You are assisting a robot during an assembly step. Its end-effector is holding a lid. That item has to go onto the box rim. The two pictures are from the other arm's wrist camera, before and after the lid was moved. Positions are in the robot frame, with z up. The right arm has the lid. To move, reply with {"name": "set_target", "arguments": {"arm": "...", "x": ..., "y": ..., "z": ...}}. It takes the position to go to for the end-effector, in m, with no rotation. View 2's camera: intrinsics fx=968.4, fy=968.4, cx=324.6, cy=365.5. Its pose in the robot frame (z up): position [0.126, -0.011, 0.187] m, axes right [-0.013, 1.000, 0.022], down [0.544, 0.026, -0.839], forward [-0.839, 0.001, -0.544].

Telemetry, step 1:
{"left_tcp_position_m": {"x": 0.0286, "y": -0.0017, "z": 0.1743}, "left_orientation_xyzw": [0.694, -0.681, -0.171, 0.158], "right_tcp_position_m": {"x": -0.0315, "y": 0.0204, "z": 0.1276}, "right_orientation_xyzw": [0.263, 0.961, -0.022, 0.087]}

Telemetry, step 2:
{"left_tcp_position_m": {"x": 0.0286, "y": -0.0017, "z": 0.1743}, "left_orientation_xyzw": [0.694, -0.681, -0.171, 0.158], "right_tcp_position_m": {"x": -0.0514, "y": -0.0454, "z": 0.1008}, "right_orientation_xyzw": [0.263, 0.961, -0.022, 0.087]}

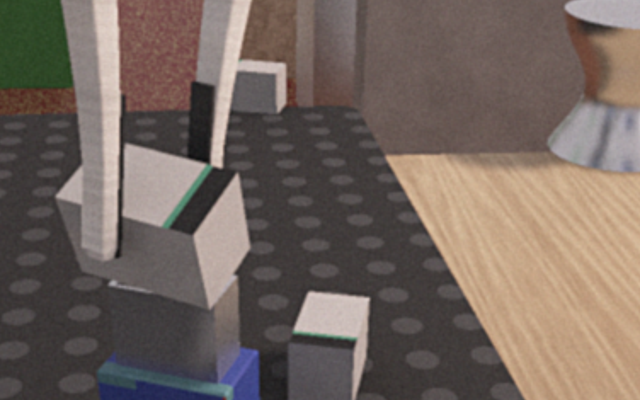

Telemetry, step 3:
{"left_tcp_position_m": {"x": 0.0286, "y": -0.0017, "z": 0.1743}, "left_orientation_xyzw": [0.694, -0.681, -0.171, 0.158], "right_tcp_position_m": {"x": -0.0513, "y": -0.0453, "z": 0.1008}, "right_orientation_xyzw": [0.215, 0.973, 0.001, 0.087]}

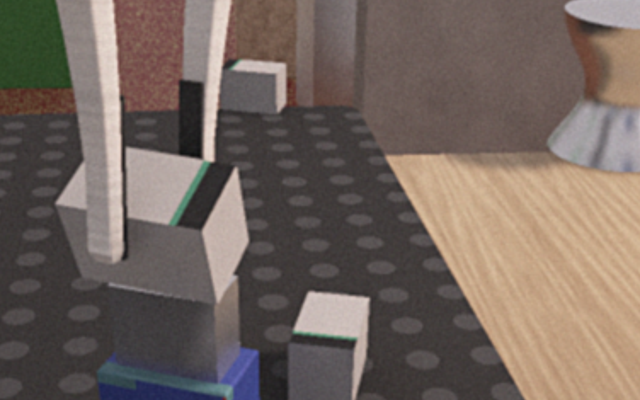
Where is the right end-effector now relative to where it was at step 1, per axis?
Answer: {"x": -0.0198, "y": -0.0657, "z": -0.0268}
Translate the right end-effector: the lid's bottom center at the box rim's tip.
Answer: {"name": "set_target", "arguments": {"arm": "right", "x": -0.0606, "y": -0.0459, "z": 0.0911}}
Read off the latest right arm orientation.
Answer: [0.215, 0.973, 0.001, 0.087]
